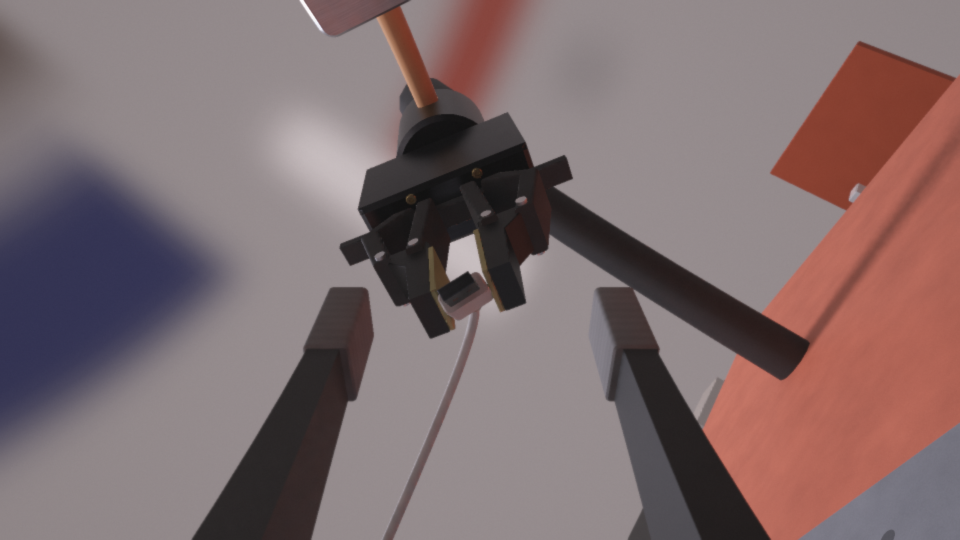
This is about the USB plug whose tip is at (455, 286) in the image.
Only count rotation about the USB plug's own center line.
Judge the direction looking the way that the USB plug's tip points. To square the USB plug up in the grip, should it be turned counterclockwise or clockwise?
counterclockwise

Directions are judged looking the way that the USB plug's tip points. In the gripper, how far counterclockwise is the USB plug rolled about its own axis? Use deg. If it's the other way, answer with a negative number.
-12.4

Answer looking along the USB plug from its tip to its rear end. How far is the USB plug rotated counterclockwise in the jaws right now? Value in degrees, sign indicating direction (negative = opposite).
12.4
